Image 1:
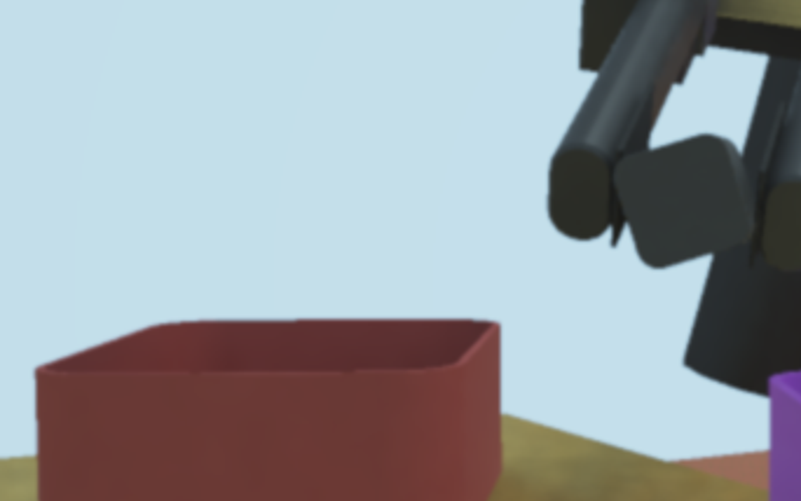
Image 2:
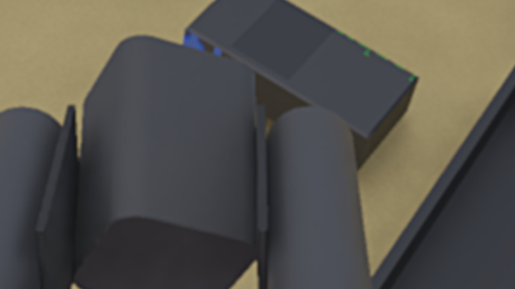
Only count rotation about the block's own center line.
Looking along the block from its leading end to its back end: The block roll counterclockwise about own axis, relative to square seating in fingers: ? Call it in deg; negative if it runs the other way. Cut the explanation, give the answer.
26
